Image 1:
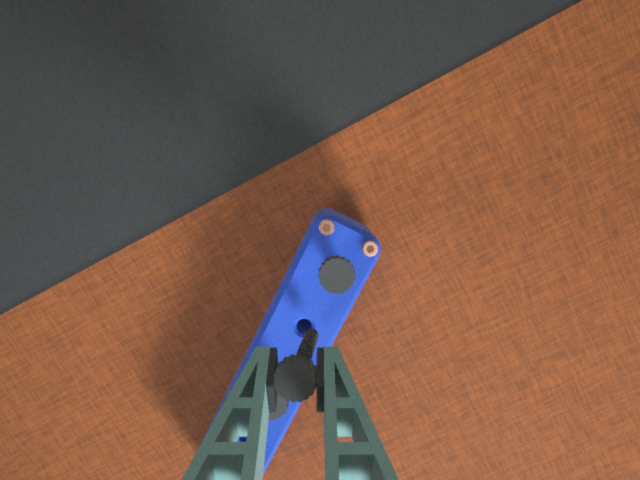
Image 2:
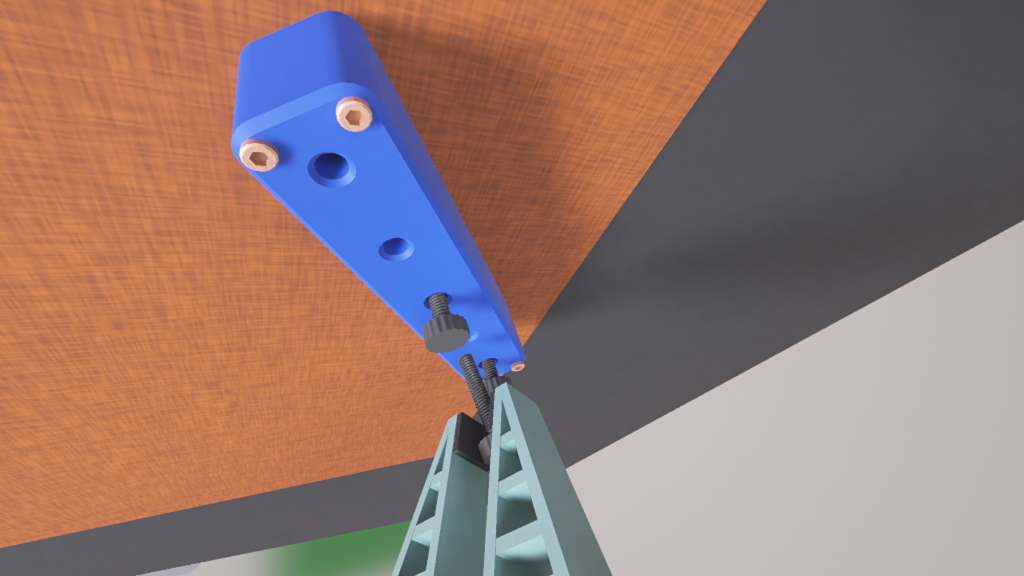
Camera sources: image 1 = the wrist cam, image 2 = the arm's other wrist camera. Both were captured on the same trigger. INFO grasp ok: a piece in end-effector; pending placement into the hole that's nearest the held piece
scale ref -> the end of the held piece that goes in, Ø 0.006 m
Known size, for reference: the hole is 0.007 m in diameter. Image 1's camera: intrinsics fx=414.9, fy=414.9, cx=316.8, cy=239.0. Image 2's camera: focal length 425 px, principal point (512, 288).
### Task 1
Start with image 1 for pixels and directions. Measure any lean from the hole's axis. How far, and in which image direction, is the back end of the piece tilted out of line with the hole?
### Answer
7° to the left
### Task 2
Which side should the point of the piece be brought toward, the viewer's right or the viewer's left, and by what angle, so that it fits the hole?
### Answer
The viewer's left, 7°
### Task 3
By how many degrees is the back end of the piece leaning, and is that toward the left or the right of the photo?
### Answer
7°, toward the left.
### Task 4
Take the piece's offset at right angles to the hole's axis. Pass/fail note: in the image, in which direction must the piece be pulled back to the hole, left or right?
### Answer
Left
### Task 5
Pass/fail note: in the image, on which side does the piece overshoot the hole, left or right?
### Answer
Right
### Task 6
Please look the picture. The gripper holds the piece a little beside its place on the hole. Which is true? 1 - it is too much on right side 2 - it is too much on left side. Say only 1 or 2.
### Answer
1
